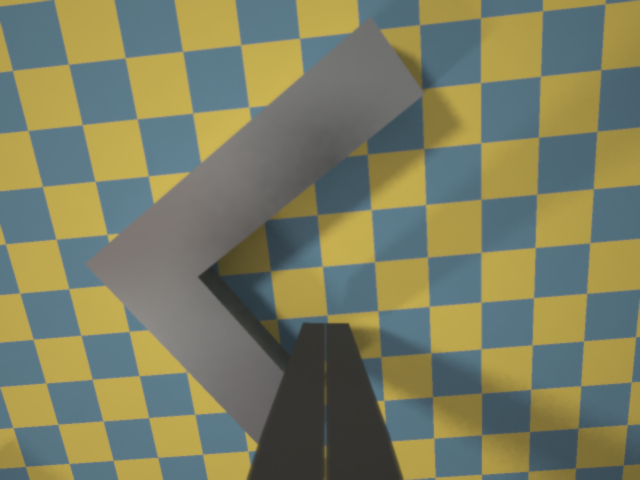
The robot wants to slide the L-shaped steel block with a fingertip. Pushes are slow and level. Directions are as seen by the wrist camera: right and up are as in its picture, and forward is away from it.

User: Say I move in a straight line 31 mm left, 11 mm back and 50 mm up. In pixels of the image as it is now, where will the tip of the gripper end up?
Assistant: (224, 181)

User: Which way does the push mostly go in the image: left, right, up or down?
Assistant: up

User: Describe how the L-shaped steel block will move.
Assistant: It slides, and turns counterclockwise by about 5° (seen from above).

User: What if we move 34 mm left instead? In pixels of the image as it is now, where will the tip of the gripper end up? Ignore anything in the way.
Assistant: (222, 337)
